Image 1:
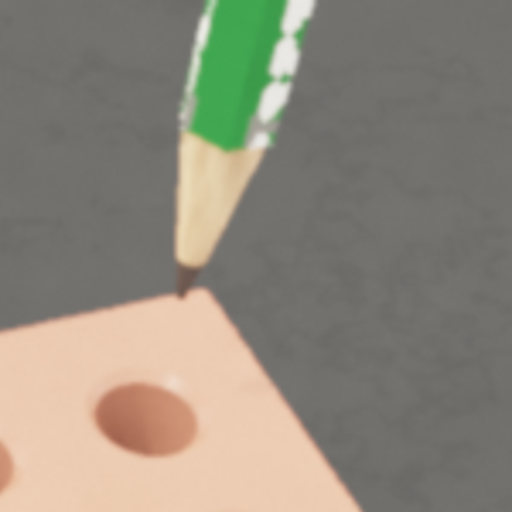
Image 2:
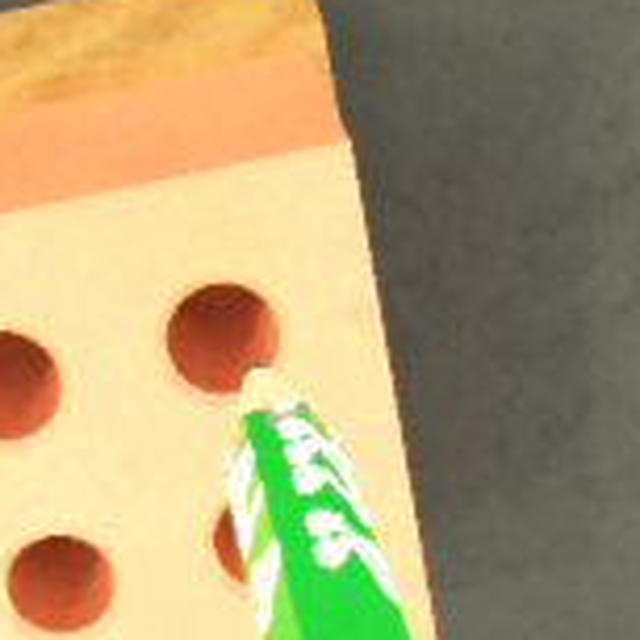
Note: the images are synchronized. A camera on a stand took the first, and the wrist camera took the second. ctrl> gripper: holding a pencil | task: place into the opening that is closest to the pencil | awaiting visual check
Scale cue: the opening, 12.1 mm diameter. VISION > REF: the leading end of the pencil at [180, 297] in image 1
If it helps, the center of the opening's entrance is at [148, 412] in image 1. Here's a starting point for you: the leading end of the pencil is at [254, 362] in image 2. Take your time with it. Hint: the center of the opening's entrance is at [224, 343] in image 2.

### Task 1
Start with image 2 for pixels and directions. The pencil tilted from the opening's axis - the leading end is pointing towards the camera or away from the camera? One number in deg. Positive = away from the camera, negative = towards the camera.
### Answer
0.7
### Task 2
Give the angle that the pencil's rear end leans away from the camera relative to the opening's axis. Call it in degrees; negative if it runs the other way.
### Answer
-0.7
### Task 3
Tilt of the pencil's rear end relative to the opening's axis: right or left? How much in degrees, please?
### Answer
0.2 deg right
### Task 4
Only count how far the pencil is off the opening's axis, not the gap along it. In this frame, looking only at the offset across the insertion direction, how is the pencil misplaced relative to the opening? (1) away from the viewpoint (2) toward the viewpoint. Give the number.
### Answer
2
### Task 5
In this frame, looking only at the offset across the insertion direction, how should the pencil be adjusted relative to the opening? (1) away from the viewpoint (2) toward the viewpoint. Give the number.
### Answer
1
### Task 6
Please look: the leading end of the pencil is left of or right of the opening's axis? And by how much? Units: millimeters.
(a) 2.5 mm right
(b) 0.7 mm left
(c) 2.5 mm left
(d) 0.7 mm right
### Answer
a
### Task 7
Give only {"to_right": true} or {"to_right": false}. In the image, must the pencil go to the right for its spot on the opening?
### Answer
{"to_right": false}
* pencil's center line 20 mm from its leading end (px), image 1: [219, 152]
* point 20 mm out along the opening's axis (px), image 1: [184, 279]
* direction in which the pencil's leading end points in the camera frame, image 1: [-0.10, 0.61, 0.79]
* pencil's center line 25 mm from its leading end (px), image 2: [283, 460]
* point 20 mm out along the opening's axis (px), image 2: [243, 416]
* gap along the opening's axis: 14.3 mm
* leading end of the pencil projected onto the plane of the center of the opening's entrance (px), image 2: [240, 312]
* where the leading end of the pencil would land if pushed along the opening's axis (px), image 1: [155, 391]
